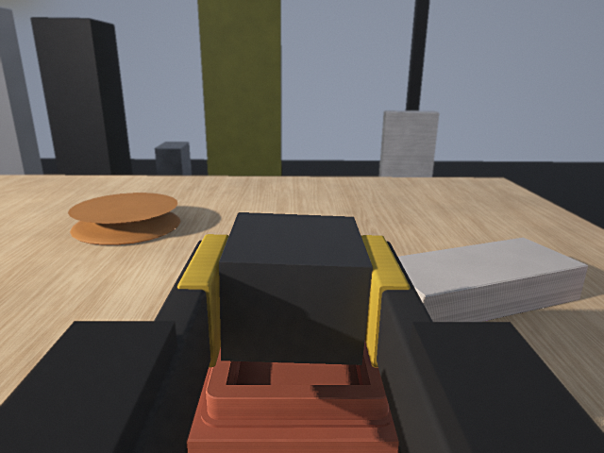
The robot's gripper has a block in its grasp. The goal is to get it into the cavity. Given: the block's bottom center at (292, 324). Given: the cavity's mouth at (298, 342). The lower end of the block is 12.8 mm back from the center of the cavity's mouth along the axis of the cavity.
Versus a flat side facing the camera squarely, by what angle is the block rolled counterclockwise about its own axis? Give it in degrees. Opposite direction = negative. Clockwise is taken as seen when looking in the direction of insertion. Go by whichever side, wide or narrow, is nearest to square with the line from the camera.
1
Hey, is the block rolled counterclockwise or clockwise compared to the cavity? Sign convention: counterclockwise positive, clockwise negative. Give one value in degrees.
0
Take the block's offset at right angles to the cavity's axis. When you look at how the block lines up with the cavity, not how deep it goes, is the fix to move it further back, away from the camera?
Yes
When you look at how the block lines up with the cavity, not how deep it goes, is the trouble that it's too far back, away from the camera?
No
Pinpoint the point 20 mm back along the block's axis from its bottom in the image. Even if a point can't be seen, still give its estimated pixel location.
(294, 269)
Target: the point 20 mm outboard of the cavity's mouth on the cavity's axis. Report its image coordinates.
(298, 292)
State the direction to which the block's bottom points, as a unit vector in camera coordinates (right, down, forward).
[-0.05, 0.94, 0.35]
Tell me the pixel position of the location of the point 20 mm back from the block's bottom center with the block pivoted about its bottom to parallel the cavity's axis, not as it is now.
(292, 268)
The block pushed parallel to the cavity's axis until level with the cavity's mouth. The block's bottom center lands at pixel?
(292, 356)
